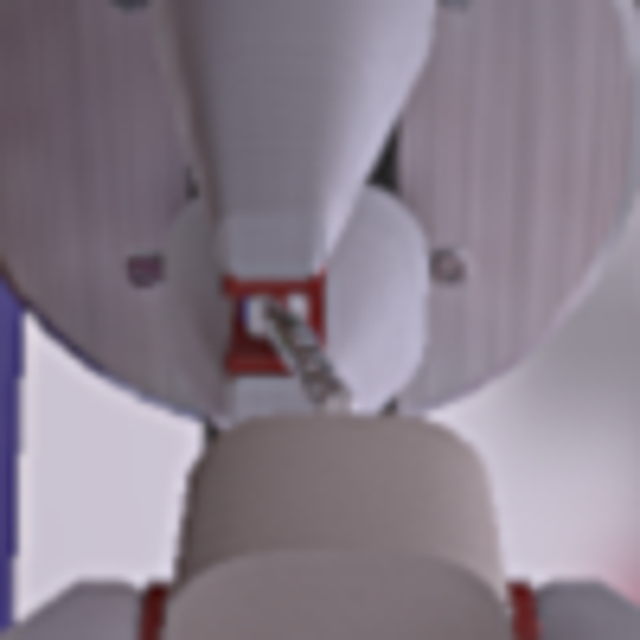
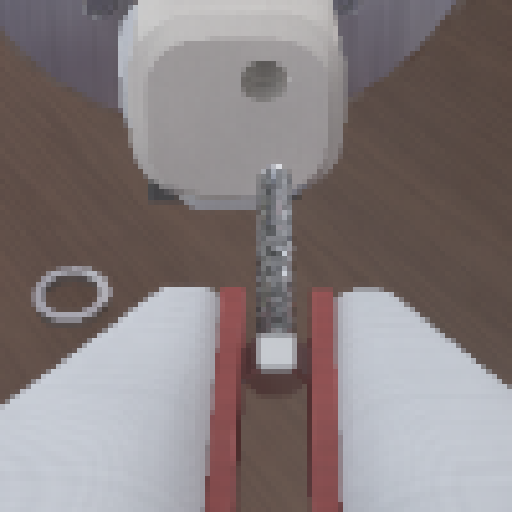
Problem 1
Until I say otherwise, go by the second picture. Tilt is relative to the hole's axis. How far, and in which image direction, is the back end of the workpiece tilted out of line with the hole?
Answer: 4° to the left
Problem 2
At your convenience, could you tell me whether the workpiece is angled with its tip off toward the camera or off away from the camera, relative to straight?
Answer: Toward
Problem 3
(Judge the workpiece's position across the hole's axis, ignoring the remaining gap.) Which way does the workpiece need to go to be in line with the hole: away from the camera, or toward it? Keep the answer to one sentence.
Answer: It needs to go toward the camera.
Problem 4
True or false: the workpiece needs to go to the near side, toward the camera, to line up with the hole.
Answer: True
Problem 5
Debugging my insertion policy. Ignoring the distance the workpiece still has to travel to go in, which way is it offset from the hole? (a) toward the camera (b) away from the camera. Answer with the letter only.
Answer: b
